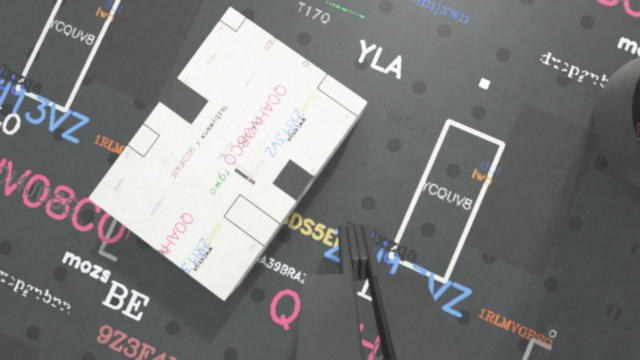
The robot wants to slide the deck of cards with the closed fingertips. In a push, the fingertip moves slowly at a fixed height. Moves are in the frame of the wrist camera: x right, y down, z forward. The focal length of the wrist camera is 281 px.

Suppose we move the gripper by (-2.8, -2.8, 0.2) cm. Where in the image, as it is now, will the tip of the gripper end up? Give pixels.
(282, 163)

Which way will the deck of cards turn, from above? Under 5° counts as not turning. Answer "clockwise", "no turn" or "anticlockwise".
anticlockwise

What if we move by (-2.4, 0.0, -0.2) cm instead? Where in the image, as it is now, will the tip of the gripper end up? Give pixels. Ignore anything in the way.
(292, 234)

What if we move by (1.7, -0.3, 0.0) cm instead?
(395, 226)

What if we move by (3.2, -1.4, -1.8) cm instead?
(455, 202)
